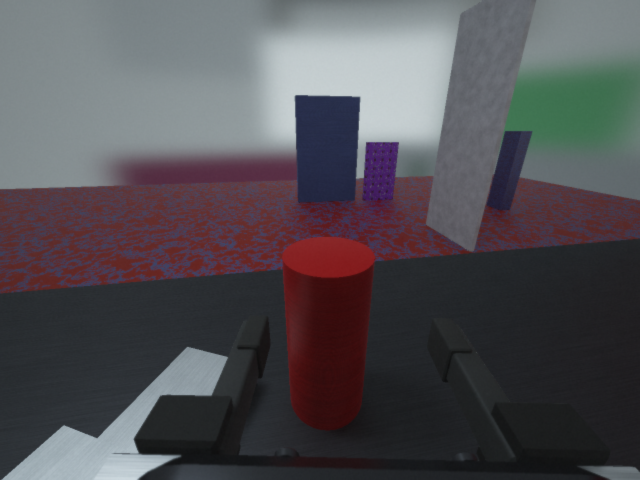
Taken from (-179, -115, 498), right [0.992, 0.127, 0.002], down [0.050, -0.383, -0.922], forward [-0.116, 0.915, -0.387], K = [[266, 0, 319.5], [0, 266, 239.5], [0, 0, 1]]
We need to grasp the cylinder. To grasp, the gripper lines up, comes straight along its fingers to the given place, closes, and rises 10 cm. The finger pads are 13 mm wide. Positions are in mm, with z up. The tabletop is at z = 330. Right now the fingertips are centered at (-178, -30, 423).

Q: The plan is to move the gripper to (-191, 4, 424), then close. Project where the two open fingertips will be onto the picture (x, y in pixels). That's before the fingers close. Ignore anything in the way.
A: (264, 282) and (387, 284)

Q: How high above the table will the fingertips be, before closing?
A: 94 mm

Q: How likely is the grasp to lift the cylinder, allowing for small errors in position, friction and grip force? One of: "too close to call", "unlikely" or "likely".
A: too close to call
